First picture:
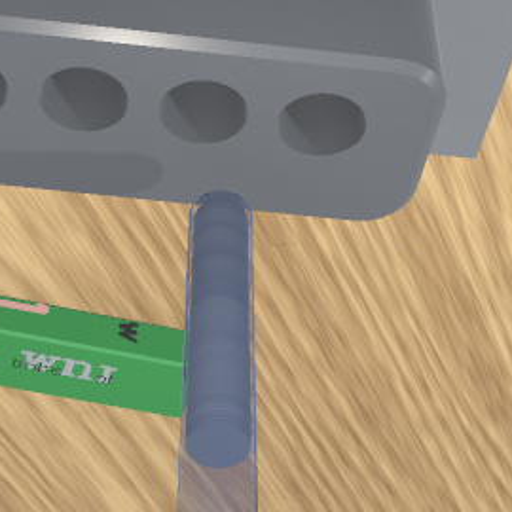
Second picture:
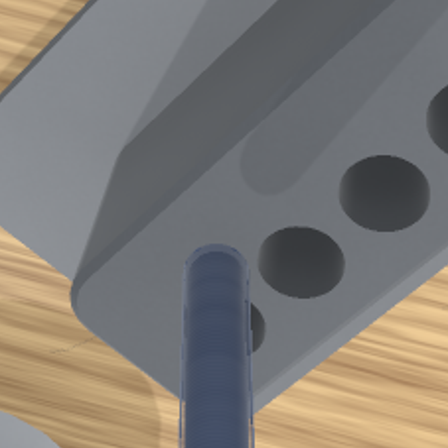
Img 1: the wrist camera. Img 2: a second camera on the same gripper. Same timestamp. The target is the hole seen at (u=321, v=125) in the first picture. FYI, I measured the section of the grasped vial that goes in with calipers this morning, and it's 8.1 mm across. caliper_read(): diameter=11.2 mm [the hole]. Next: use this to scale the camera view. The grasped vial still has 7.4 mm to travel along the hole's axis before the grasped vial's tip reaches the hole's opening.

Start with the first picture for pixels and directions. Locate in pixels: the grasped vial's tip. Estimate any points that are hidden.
[220, 212]
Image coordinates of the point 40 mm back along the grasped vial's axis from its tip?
[217, 467]
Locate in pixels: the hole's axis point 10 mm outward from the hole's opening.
[324, 184]
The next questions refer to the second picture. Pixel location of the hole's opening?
[223, 326]
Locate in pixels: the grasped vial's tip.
[216, 266]
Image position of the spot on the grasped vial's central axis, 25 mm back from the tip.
[216, 419]
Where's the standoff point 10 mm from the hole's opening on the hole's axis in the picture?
[214, 375]
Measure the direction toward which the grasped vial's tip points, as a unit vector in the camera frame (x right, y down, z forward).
[0.02, -0.56, 0.83]
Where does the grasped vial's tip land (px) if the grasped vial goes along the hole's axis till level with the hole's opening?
[223, 232]
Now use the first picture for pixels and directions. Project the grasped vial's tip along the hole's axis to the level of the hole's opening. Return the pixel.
[221, 169]
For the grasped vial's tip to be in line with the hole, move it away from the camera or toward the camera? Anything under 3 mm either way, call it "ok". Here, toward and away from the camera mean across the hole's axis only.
toward
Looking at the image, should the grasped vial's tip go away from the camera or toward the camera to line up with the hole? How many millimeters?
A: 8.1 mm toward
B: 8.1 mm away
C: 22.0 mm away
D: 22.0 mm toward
A
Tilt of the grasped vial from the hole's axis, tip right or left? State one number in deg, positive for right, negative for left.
-1
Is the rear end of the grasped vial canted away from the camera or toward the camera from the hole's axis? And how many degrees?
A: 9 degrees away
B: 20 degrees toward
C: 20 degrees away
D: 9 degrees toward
D
